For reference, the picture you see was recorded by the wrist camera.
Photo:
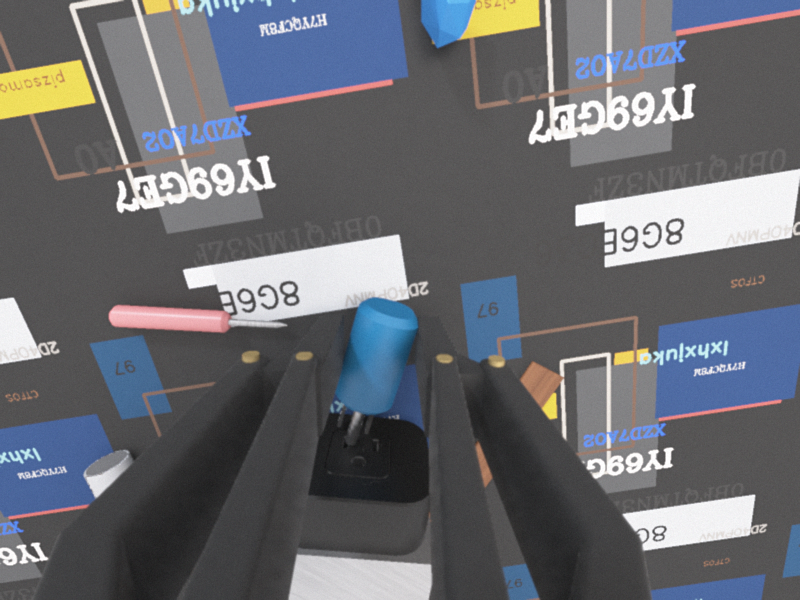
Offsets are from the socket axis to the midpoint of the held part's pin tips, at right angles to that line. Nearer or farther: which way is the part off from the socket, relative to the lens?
Farther
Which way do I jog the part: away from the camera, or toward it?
toward
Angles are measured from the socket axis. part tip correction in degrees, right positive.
9
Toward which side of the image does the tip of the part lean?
Left
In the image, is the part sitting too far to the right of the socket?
No
